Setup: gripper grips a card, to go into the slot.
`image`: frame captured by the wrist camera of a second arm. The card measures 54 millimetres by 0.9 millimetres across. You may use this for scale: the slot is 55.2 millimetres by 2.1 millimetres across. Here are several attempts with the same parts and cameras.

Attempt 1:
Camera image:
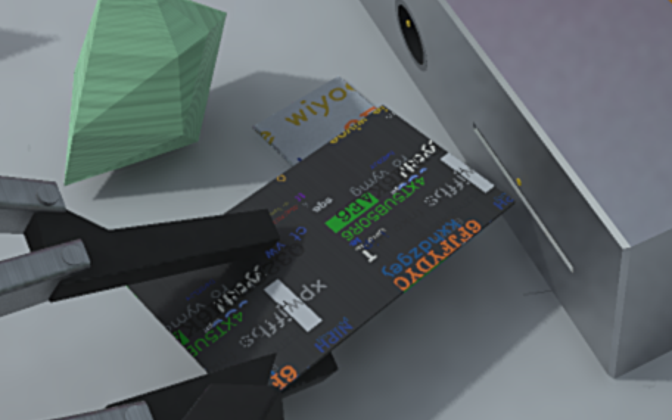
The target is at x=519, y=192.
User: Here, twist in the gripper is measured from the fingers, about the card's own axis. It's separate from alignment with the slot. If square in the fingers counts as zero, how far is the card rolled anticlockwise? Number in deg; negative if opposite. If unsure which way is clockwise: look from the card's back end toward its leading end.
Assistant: 25
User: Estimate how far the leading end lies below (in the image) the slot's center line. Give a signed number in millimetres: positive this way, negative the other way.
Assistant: -18
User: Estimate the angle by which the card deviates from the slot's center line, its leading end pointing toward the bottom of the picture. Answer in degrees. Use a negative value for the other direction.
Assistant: -14
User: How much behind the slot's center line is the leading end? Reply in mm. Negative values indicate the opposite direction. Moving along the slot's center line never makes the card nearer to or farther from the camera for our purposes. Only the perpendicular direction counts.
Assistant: 14
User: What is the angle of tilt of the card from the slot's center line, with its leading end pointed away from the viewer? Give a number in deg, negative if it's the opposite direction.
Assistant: 11
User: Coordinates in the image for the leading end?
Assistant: x=446, y=151
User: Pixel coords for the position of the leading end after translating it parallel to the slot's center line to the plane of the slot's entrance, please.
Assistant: x=482, y=137
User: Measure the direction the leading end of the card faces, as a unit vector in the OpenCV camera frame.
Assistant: [0.70, -0.58, 0.42]

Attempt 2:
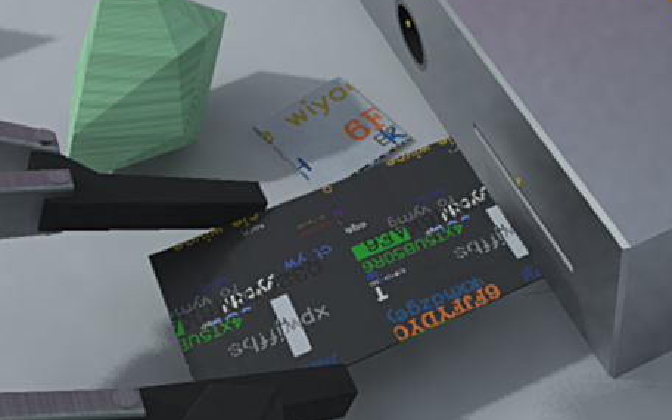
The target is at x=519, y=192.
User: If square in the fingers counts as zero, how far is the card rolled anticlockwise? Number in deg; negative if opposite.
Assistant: 0
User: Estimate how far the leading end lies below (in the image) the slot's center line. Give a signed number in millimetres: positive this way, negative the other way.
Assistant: 0
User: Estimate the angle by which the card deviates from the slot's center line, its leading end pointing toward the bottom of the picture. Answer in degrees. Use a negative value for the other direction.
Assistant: 0
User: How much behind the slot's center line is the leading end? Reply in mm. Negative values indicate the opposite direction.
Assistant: 0
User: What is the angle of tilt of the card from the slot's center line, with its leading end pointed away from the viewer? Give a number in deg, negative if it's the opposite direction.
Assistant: 0
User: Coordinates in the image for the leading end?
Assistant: x=495, y=203
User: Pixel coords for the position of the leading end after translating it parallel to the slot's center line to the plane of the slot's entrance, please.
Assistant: x=519, y=192
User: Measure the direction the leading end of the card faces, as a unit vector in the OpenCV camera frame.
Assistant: [0.88, -0.38, 0.27]

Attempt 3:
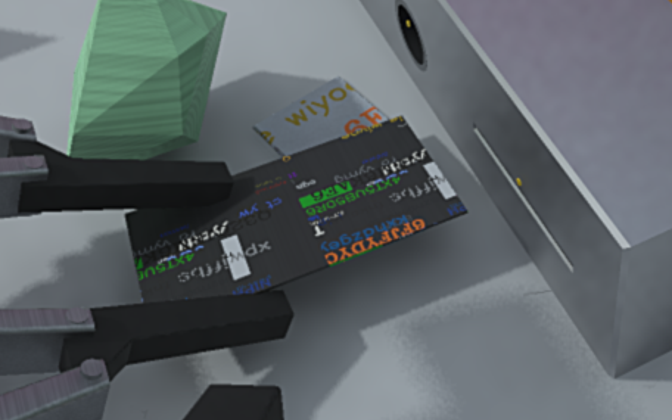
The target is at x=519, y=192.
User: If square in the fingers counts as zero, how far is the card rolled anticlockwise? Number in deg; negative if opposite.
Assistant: 13
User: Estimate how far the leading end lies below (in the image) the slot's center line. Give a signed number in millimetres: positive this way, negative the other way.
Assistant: -17
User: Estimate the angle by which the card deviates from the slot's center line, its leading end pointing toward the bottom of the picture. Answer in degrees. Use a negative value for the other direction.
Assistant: 1
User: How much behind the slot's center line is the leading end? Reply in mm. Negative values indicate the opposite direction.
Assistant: 27
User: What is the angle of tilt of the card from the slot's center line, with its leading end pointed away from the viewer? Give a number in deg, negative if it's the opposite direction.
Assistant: -2
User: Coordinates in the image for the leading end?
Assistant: x=433, y=160
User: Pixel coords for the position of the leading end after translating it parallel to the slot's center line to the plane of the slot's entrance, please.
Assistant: x=472, y=144
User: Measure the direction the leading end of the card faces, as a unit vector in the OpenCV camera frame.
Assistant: [0.90, -0.36, 0.24]

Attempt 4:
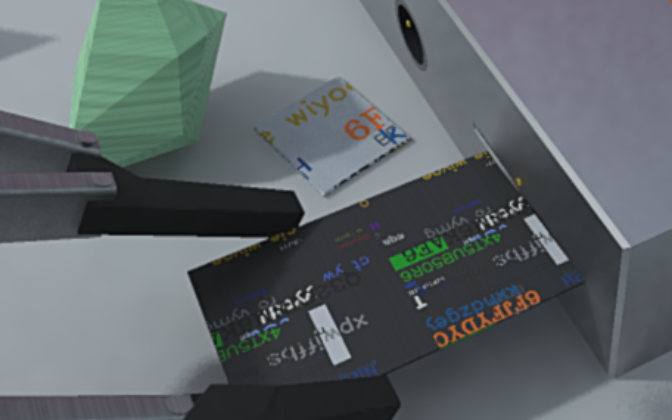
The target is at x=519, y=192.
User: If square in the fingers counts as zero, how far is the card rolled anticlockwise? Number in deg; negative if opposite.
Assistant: 5
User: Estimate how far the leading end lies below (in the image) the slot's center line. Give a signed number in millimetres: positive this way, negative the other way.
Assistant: 6
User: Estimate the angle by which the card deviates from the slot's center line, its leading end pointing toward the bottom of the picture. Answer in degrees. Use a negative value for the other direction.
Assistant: 0
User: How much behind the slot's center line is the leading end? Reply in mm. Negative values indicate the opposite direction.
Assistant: -5
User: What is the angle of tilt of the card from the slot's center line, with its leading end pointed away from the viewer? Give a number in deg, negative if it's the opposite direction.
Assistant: 0
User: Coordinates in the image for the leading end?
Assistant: x=533, y=212
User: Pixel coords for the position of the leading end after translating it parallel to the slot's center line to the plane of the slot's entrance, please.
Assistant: x=533, y=212
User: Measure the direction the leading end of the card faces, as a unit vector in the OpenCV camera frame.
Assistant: [0.88, -0.38, 0.27]

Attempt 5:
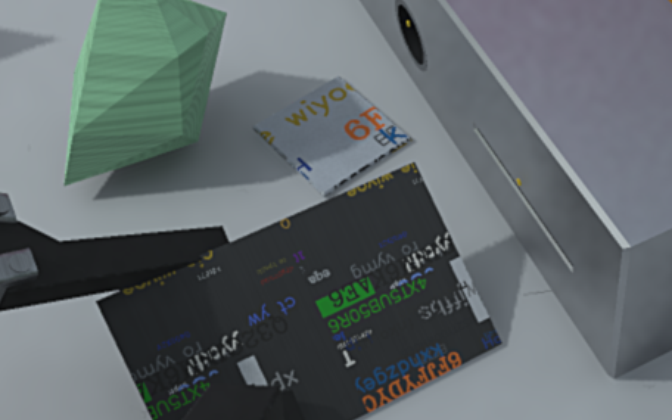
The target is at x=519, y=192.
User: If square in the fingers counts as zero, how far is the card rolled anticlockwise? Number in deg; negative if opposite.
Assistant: -15
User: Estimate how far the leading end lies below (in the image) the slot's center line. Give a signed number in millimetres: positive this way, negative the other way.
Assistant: 8
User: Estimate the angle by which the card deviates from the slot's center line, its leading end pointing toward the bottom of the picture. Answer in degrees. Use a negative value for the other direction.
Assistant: -2
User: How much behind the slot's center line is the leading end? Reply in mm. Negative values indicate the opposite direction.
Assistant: 6
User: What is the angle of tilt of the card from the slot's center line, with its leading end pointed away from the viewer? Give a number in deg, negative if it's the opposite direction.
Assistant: 1
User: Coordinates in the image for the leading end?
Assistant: x=458, y=252
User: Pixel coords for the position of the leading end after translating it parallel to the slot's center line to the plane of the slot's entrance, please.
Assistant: x=526, y=223
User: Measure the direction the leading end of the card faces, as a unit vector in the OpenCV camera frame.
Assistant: [0.86, -0.41, 0.29]

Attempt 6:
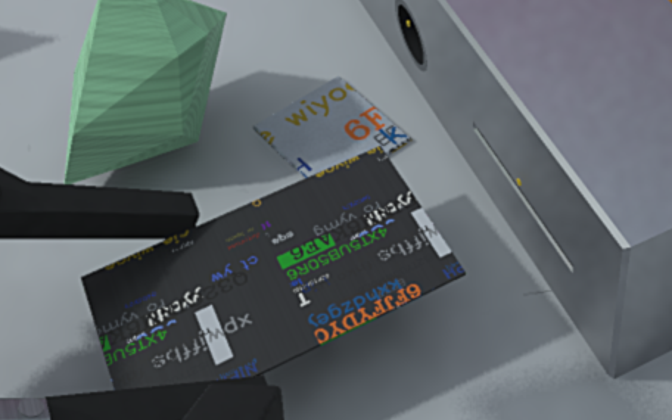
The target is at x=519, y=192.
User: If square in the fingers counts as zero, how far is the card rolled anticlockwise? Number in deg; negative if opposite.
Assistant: 5
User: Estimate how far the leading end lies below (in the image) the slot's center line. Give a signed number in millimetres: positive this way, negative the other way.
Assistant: -7
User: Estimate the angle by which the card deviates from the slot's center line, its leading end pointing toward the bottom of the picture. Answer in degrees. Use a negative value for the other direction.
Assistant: -2
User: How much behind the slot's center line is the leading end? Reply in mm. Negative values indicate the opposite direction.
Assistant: 6
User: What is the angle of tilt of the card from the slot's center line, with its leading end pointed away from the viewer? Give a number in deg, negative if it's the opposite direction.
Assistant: -1
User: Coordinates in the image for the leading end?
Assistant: x=420, y=205
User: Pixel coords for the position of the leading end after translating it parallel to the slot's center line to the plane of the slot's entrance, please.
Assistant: x=504, y=171
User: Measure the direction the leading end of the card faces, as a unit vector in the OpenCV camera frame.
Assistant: [0.87, -0.42, 0.25]

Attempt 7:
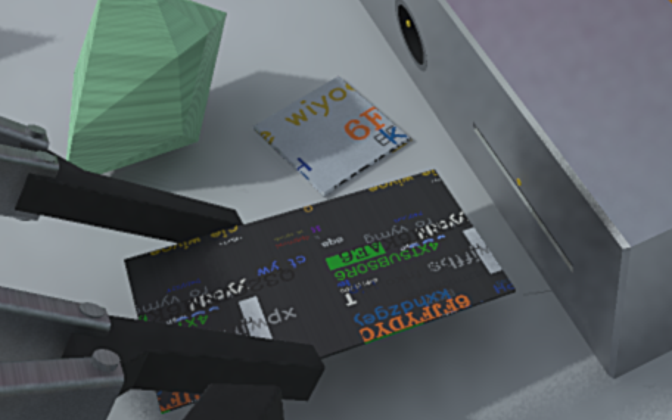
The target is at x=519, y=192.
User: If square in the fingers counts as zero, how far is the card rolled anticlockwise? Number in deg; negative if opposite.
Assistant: -5
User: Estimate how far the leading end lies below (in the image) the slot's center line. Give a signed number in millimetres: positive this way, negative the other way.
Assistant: 3
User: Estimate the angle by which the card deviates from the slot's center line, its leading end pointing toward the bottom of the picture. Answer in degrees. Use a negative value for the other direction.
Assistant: 5
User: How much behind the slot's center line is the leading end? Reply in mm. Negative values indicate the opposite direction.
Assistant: 3
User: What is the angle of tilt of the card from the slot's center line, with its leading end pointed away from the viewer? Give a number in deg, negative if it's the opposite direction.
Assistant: 3
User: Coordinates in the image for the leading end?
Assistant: x=472, y=226
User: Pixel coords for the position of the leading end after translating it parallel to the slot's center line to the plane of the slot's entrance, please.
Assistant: x=521, y=205
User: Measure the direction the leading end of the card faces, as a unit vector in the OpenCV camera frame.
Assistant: [0.90, -0.29, 0.32]

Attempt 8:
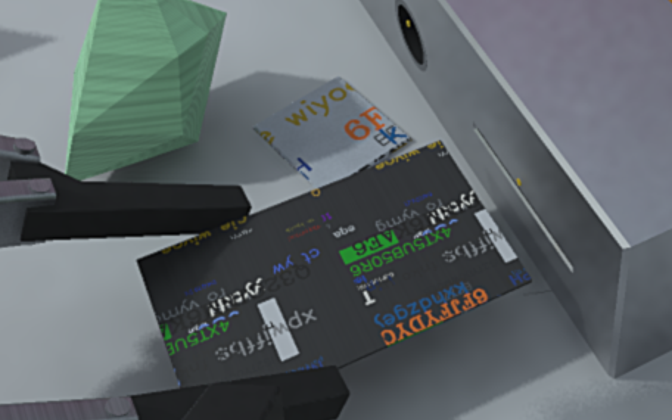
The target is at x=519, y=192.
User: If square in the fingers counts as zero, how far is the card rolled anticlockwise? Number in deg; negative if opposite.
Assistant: 0
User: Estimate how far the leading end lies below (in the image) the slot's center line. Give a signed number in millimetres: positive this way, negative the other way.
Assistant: 0
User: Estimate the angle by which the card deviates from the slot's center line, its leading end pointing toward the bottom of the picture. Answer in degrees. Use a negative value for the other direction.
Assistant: 0
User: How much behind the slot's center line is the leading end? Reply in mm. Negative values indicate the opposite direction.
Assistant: 0
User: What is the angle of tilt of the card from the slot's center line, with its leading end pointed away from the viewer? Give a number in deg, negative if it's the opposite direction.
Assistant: 0
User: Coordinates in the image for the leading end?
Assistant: x=484, y=206
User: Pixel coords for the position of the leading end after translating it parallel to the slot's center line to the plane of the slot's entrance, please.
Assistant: x=519, y=192
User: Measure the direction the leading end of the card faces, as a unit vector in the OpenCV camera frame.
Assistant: [0.88, -0.38, 0.27]
